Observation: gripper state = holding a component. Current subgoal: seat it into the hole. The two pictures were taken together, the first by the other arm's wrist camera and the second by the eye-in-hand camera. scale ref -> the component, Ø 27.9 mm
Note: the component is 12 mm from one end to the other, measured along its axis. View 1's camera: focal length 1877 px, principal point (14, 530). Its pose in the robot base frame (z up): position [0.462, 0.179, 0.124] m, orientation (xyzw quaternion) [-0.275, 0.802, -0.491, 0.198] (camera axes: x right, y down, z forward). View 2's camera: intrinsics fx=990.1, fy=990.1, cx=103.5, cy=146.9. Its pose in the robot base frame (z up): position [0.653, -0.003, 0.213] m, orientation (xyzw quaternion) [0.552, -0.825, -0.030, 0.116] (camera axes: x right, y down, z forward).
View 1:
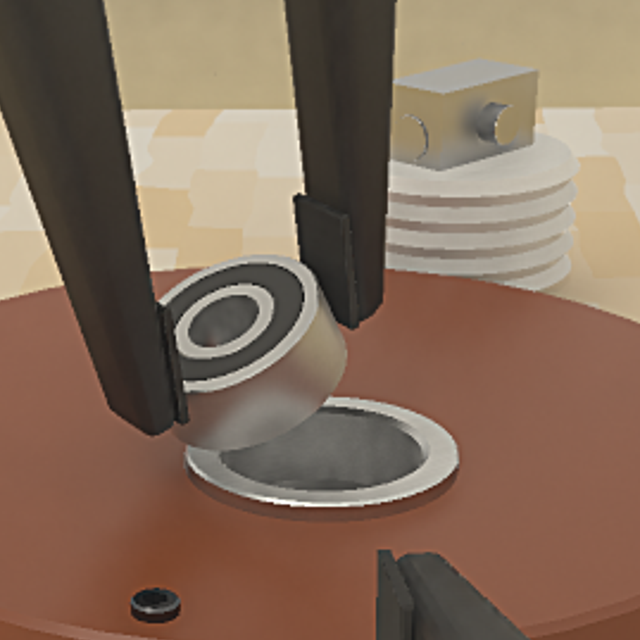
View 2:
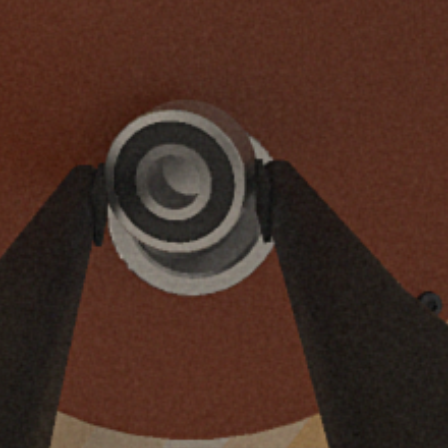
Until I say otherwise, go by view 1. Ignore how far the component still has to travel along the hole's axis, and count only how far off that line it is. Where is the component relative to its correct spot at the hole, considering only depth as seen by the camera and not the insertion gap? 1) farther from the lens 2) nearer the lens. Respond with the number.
1

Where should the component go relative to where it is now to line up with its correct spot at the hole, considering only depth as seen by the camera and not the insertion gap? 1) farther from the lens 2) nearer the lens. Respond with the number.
2

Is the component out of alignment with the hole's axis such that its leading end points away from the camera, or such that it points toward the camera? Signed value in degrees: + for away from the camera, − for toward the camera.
20

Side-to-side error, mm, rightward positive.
-10 mm

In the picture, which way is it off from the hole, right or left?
left

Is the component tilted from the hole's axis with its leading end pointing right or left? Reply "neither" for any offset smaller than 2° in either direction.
right

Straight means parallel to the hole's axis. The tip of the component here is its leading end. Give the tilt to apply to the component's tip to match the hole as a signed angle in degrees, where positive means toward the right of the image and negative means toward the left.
-21°
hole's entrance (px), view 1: (320, 446)
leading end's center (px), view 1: (253, 379)
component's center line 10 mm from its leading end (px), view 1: (227, 328)
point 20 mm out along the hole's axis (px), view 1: (324, 311)
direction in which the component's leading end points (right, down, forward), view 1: [0.44, 0.66, 0.61]
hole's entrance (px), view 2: (198, 209)
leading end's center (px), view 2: (188, 168)
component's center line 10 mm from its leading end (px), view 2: (174, 180)
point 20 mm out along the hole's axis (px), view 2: (224, 234)
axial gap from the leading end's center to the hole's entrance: 8 mm
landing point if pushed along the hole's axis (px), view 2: (179, 161)
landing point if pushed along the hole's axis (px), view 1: (252, 429)

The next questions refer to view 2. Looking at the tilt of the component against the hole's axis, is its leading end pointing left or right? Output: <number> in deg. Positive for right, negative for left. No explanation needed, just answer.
28

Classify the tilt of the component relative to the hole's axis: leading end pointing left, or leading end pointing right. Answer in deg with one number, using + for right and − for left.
28
